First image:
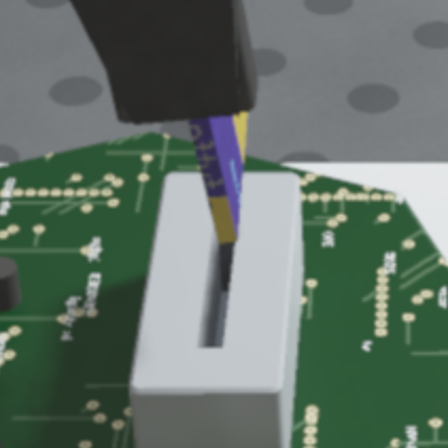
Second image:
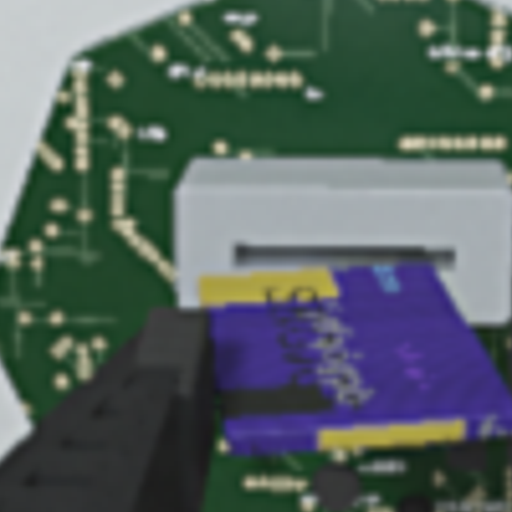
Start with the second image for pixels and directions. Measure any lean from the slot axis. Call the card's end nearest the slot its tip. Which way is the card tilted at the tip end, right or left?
Left
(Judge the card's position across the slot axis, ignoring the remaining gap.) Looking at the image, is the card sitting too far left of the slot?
Yes
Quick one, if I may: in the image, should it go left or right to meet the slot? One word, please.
right
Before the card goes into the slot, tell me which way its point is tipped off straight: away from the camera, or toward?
Toward
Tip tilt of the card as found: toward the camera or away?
As found, the tip is tilted 4.5° toward the camera.
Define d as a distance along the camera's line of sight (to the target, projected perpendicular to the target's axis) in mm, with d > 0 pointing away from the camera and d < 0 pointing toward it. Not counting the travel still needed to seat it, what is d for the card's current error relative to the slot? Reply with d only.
-1.9
